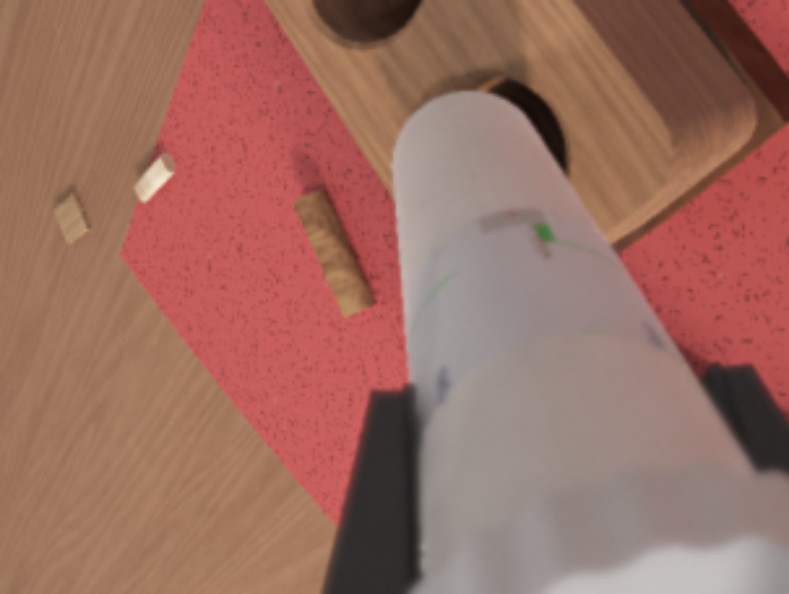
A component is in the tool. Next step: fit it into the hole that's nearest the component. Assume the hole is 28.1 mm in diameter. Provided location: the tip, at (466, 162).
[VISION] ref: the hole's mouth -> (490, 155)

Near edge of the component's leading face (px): (528, 135)
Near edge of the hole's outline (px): (560, 136)
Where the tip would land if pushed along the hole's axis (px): (486, 157)
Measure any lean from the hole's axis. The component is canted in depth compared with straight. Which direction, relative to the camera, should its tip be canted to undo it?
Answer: Toward the camera
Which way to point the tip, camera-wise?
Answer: Toward the camera.
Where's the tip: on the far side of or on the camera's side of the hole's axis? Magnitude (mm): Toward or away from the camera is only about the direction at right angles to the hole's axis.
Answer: 1.0 mm to the far side
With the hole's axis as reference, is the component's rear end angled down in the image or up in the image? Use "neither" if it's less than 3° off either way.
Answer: Down
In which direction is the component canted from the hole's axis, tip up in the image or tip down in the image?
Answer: Up
